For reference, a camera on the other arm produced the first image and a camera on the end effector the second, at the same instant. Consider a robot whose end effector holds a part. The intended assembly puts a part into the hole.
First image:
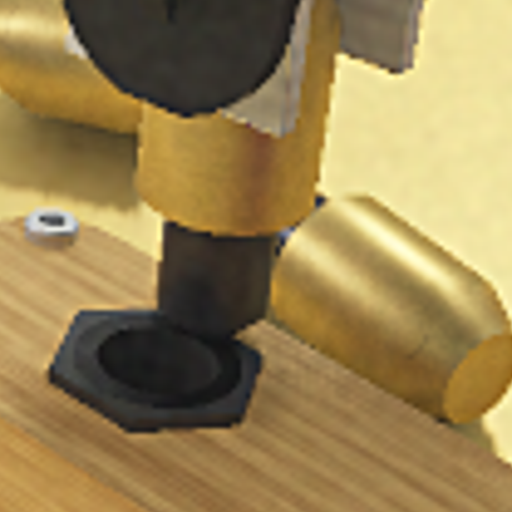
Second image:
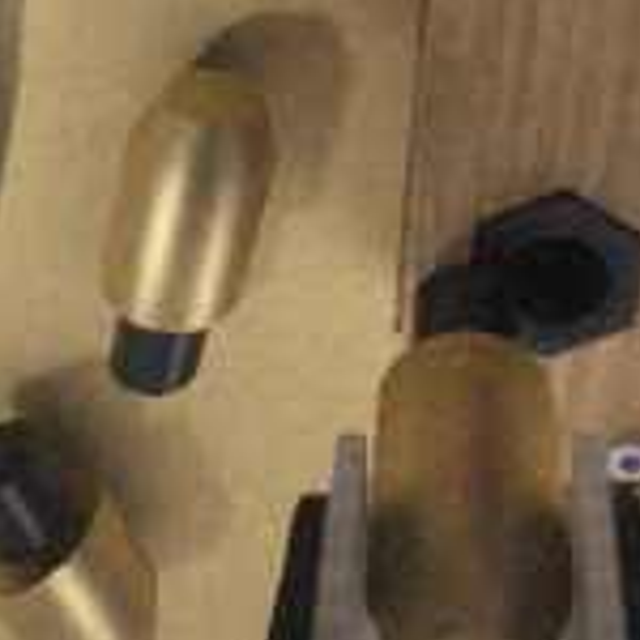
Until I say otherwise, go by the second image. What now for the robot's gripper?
Move the part 1.0 cm right and 0.1 cm towards the camera. Then guide it straight in.
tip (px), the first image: [209, 315]
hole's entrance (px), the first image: [157, 360]
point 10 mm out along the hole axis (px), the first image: [171, 270]
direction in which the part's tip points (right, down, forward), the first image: [-0.09, 0.80, 0.59]
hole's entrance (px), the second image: [555, 280]
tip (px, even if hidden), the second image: [462, 292]
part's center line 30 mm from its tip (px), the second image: [469, 565]
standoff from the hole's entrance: 0.0 cm
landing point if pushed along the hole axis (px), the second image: [462, 290]
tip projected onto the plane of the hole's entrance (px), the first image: [209, 318]
